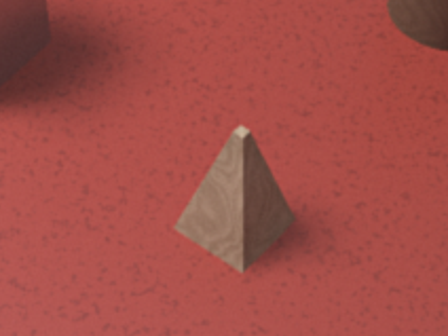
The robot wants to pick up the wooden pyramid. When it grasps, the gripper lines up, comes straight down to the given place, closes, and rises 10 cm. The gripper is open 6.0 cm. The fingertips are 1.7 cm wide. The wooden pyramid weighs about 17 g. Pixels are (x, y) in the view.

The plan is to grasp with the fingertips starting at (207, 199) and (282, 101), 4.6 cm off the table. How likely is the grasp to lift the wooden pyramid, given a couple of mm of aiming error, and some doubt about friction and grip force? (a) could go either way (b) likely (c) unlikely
b
